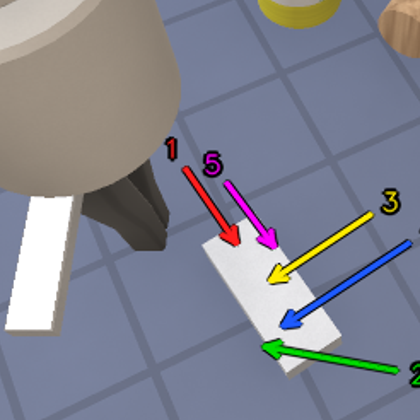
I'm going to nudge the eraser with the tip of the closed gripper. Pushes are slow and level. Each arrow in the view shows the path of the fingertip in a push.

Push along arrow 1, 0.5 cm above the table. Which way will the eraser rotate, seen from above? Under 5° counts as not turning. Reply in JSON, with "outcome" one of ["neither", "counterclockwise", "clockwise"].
{"outcome": "neither"}
